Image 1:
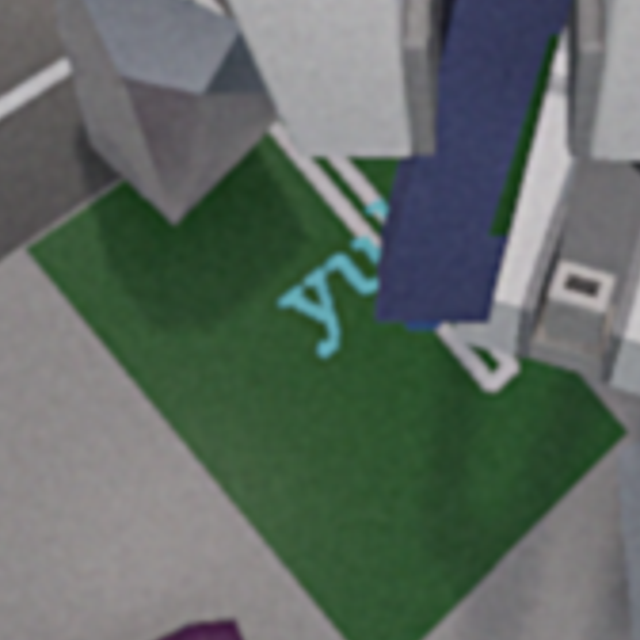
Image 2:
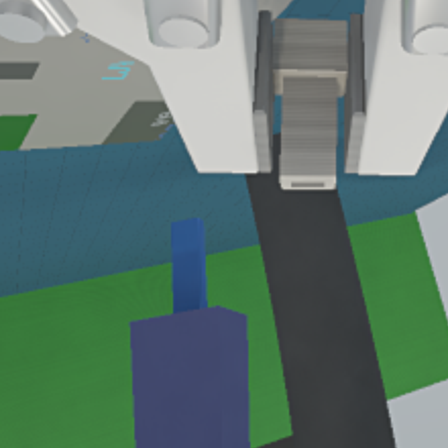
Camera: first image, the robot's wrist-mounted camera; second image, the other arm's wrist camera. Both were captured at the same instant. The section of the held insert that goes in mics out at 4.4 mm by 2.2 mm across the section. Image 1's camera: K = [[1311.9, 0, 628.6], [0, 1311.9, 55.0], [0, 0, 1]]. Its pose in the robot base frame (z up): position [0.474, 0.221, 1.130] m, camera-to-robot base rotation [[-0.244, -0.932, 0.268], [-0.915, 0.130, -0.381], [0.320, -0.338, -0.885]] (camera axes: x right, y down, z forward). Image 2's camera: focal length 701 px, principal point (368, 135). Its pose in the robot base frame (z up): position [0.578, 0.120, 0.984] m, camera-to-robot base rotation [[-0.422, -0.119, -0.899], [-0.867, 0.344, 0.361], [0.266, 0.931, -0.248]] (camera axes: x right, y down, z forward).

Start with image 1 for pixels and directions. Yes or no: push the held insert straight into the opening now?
No. Tilt the held insert's tail end 7° to the left, pivoting on its tip. Turn it 18° clockwise, as seen from its tail end. Move the held insert 20.3 mm to the right and 6.1 mm away from the viewer. Then slide it straight in.

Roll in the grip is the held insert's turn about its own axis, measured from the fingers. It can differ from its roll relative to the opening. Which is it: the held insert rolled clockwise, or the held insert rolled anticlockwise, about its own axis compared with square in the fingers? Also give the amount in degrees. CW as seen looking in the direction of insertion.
Can't tell exactly from this view: somewhere between 18° clockwise and 10° anticlockwise. I'd look again from closer, or from another side.

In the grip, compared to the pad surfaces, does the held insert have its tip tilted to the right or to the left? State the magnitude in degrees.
left, 7°
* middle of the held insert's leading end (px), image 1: (423, 320)
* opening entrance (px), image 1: (582, 285)
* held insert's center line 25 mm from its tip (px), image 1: (442, 246)
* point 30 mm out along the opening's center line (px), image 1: (599, 193)
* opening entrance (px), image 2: (308, 184)
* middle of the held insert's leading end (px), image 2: (187, 221)
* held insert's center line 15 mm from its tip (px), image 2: (190, 323)
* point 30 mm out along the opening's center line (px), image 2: (303, 418)
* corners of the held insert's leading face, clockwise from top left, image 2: (170, 222), (198, 217), (204, 220), (177, 226)
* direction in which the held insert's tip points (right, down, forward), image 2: [-0.13, -0.91, 0.39]
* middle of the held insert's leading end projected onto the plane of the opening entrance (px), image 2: (188, 205)
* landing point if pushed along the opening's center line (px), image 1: (424, 327)

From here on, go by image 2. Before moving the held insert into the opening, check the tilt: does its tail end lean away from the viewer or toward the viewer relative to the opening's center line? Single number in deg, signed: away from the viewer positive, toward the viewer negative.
-3

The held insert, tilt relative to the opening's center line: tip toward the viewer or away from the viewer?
away
